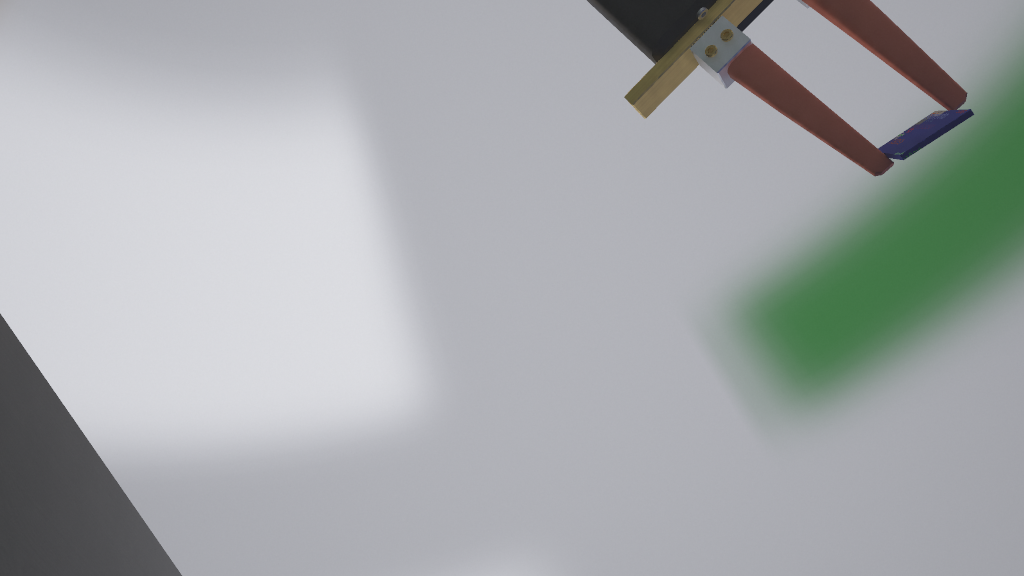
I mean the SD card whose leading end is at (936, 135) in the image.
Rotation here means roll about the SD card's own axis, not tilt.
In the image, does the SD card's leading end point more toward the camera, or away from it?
toward
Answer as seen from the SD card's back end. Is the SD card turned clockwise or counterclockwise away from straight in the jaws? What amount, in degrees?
counterclockwise, 9°
